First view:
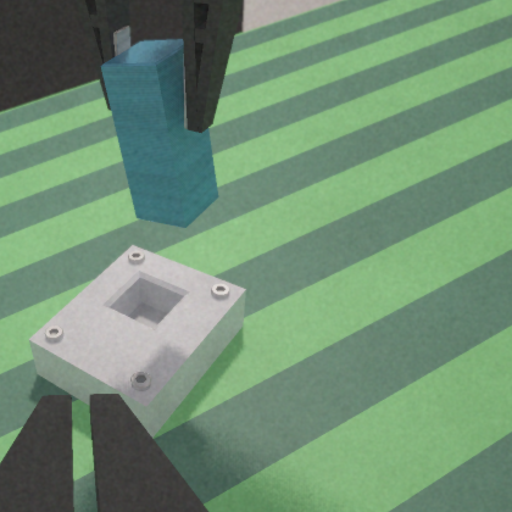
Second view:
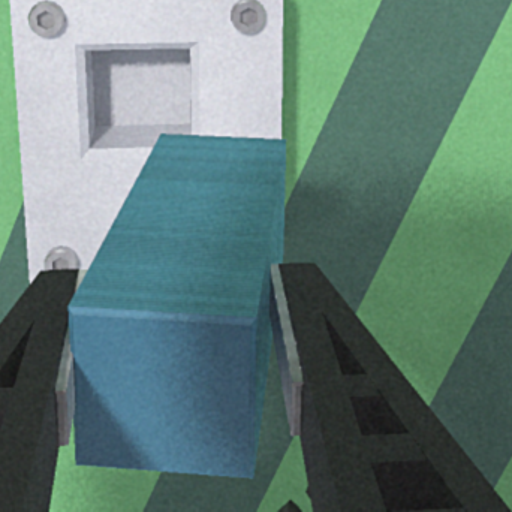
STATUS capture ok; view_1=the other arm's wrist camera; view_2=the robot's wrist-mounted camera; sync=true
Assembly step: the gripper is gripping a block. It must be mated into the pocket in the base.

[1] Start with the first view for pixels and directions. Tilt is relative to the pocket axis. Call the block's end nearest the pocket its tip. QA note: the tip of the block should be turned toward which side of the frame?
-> Left

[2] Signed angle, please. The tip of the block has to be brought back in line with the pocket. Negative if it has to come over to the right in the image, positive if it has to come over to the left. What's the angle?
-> 8°

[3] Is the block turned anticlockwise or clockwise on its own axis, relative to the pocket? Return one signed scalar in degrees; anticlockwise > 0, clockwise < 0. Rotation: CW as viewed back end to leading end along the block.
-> -1

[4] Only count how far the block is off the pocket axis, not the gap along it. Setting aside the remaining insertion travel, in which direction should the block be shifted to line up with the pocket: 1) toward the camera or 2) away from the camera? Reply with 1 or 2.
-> 2

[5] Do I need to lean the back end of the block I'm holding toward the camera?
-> Yes.

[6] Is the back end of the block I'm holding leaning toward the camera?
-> No.

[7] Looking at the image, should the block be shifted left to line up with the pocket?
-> Yes

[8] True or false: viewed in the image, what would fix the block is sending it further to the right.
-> False
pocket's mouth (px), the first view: (146, 298)
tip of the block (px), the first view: (177, 209)
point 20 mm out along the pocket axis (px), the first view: (143, 247)
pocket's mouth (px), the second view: (139, 101)
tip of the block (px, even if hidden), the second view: (223, 192)
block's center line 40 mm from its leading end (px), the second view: (163, 391)
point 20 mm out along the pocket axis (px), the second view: (133, 146)
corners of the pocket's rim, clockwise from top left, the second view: (83, 52), (190, 50), (192, 149), (88, 152)
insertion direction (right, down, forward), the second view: [-0.09, -0.27, 0.96]
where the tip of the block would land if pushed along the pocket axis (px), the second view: (212, 98)
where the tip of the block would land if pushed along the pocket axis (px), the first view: (179, 312)
